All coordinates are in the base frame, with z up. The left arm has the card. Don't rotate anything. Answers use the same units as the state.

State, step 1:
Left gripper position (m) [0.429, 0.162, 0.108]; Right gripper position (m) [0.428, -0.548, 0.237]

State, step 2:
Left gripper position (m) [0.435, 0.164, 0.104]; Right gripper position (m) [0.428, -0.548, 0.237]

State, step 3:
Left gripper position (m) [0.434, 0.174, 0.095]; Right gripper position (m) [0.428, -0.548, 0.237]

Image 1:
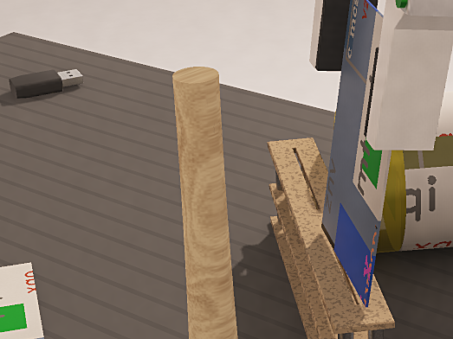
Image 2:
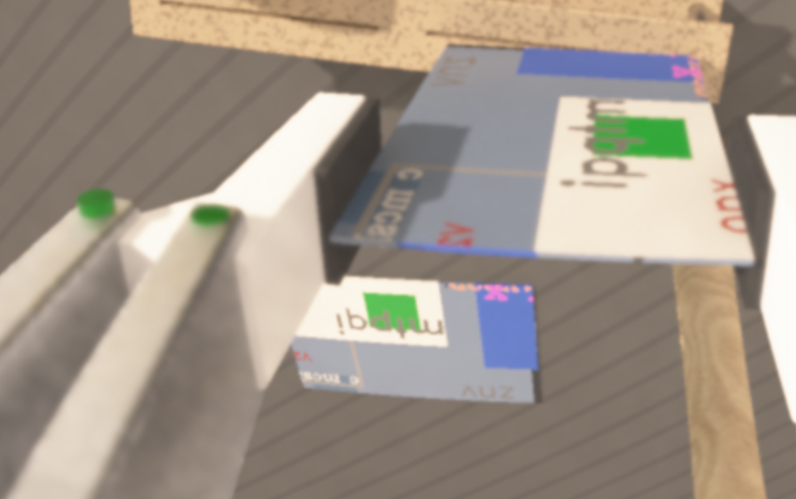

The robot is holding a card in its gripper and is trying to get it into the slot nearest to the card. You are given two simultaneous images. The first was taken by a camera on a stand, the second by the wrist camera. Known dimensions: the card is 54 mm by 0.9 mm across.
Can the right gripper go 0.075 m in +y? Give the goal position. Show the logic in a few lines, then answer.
Now at [0.428, -0.548, 0.237]
Move by [0.000, 0.075, 0.000]
x: 0.428 + 0.000 = 0.428
y: -0.548 + 0.075 = -0.473
z: 0.237 + 0.000 = 0.237
Answer: [0.428, -0.473, 0.237]
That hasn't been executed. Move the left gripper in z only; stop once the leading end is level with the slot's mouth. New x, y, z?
[0.434, 0.174, 0.094]
